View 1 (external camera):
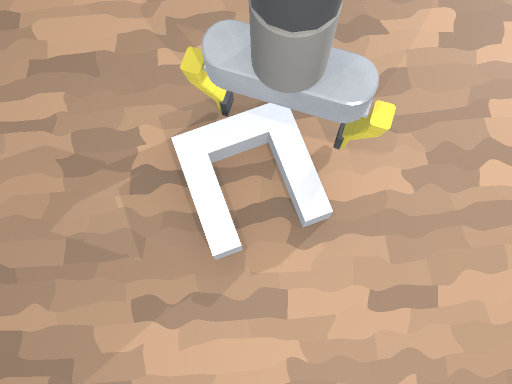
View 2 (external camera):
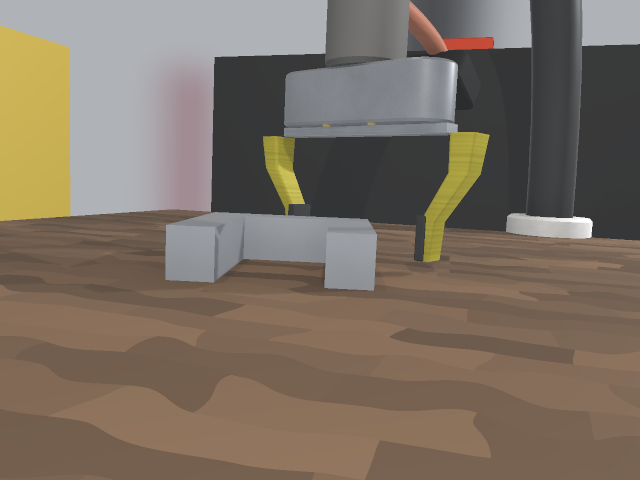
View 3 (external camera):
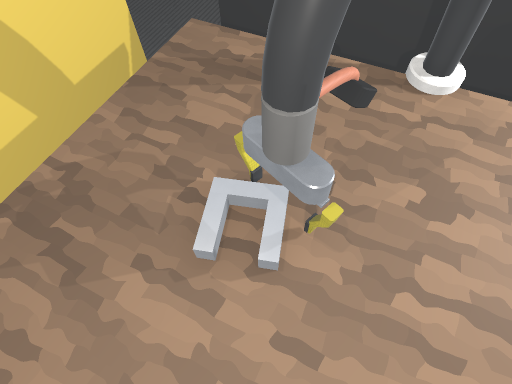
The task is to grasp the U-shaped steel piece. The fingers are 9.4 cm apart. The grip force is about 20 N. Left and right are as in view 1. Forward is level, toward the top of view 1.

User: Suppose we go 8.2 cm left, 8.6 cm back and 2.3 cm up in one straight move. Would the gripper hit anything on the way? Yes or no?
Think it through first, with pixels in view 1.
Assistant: Path of the gripper's tip: (282, 123) to (180, 216)
Height above the table: 0.8 cm to 3.1 cm
After 2.1 cm, a finger hits the U-shaped steel piece at (208, 124).
Answer: Yes
